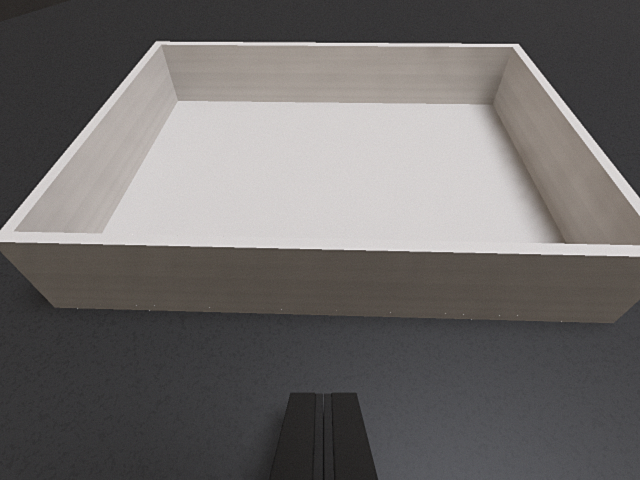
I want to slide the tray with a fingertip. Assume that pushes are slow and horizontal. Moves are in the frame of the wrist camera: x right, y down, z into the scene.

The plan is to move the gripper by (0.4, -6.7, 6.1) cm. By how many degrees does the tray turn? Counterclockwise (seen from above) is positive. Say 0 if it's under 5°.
0

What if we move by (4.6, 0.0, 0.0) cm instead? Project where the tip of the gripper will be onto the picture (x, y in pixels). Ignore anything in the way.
(500, 416)
